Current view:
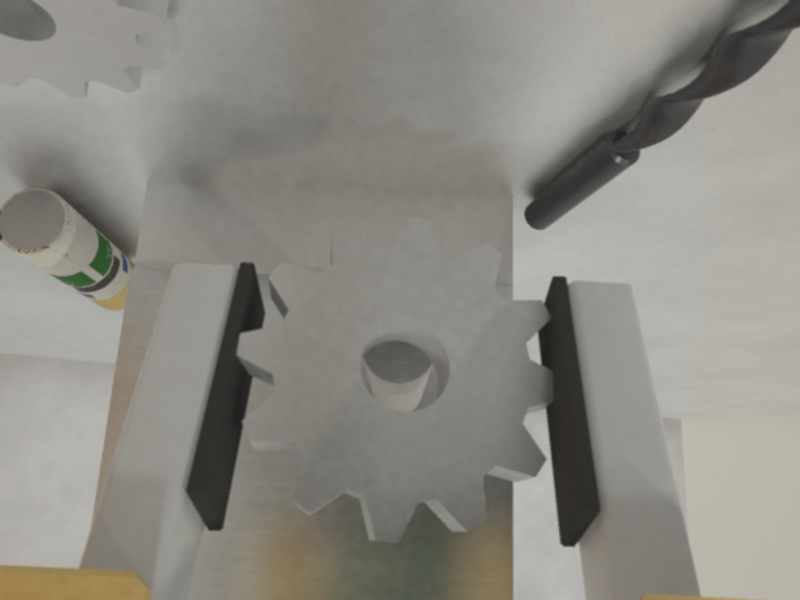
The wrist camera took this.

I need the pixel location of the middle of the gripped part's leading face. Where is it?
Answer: (396, 380)
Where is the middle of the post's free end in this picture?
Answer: (399, 346)
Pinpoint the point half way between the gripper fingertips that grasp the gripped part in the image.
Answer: (402, 293)
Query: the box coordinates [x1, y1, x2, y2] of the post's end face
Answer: [362, 310, 436, 383]
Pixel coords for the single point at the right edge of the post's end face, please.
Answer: (436, 346)
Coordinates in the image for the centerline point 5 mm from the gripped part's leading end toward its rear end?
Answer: (400, 373)
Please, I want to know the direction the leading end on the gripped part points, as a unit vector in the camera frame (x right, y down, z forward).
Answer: [-0.14, 0.32, 0.94]
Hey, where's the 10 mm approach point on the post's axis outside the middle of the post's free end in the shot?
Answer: (399, 334)
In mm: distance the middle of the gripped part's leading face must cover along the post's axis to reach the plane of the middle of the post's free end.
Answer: Can't tell exactly from nearly end-on: about 3 to 16 mm. A look from the side would help.
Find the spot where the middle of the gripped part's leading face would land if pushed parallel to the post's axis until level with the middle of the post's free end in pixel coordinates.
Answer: (396, 385)
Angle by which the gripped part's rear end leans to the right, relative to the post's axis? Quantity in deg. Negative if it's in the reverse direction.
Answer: +7
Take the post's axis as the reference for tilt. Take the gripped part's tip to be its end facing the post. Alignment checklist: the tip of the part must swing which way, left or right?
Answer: right
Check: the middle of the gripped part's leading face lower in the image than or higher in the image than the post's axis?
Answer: lower
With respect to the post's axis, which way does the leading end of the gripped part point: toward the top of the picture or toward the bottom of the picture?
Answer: down
